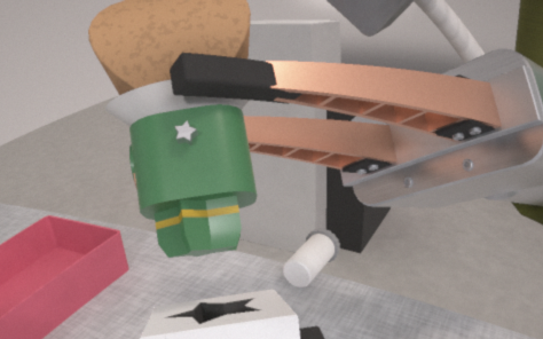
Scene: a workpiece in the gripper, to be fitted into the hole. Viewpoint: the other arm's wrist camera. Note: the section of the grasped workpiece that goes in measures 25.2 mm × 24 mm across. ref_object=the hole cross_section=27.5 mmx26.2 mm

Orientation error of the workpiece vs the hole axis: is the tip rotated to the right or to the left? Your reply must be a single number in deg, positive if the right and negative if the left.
-1
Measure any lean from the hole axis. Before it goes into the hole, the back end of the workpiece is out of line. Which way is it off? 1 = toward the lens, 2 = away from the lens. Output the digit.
2
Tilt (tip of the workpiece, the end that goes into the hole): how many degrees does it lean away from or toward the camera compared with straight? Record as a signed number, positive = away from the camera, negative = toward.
-11°
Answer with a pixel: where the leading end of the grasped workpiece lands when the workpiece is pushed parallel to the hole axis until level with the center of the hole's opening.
x=214, y=308
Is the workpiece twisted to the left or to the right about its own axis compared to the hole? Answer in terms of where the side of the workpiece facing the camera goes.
Left
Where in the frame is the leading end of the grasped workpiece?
x=205, y=252
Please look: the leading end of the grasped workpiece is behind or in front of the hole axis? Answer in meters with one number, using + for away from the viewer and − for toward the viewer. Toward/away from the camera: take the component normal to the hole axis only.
+0.002
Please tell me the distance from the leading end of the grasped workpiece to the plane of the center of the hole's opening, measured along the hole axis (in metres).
0.017
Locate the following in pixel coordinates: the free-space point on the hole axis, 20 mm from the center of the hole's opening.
x=205, y=241
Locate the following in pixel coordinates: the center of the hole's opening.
x=215, y=309
